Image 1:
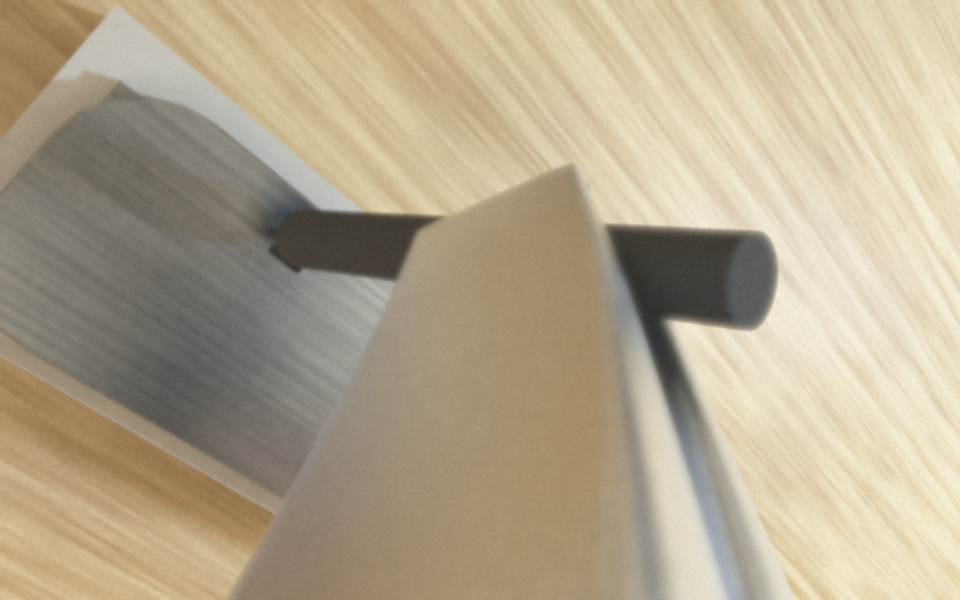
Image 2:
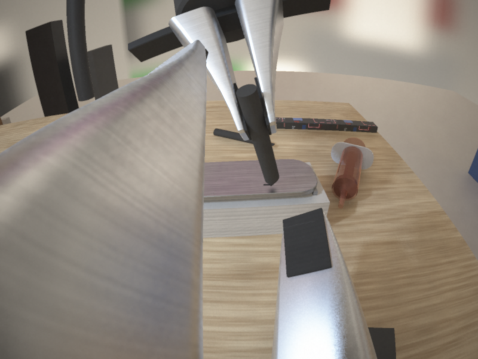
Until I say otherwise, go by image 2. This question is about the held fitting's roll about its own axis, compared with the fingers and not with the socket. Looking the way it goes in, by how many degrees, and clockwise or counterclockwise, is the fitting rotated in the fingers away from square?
It's rotated 31° counterclockwise away from square.

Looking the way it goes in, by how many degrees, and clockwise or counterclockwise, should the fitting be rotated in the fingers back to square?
It should be rotated 31° clockwise back to square.

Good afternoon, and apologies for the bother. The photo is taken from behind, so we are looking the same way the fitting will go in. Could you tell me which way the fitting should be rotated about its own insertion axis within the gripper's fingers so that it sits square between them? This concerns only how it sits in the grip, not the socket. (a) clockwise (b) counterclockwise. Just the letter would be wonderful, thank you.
a

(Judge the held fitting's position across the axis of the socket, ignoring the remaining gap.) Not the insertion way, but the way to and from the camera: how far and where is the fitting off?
1.7 mm too close to the camera

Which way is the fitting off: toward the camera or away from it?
Toward the camera, 1.7 mm.

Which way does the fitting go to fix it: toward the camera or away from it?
Away from the camera, 1.7 mm.

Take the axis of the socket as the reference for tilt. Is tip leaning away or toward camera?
away

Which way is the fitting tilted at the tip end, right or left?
Right

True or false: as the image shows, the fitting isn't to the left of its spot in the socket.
True

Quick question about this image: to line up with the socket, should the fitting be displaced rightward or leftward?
It should be displaced leftward.

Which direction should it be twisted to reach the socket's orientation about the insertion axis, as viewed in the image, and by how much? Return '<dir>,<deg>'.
clockwise,31

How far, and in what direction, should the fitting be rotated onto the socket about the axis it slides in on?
31 degrees clockwise
